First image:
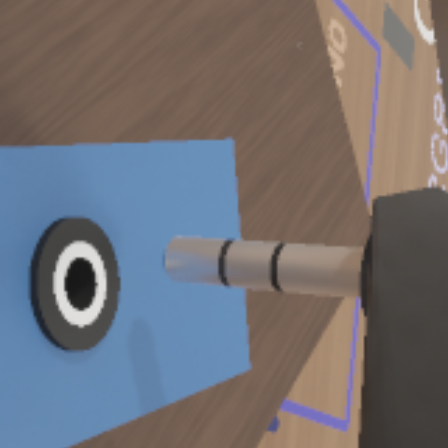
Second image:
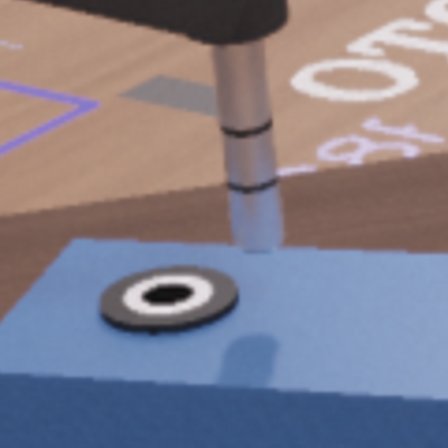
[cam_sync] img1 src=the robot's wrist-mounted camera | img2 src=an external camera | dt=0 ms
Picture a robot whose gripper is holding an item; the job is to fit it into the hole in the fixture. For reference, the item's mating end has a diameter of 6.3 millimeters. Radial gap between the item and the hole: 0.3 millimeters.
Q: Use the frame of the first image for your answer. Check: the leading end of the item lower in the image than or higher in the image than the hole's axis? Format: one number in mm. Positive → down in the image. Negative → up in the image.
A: -3.1
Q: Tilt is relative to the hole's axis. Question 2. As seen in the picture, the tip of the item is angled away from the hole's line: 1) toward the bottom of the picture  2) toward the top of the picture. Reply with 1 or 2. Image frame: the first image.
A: 2
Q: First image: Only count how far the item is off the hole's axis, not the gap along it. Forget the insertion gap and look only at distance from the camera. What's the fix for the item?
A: Move it toward the camera.
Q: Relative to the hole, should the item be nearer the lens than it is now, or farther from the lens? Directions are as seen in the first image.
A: Nearer
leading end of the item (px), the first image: (171, 258)
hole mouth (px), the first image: (80, 283)
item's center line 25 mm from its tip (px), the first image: (341, 271)
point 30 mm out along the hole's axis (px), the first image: (287, 280)
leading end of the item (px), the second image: (259, 245)
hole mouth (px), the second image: (168, 294)
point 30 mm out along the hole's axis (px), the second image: (141, 67)
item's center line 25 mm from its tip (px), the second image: (239, 60)
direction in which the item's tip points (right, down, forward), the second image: [0.12, 0.84, 0.53]
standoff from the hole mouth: 6.4 mm
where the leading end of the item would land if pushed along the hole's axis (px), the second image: (264, 292)
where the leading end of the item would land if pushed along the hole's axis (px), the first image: (132, 259)
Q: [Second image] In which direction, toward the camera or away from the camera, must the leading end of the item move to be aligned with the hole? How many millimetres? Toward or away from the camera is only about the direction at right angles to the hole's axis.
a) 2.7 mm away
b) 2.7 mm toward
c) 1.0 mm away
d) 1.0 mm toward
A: a
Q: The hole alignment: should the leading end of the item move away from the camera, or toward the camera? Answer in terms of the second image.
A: away
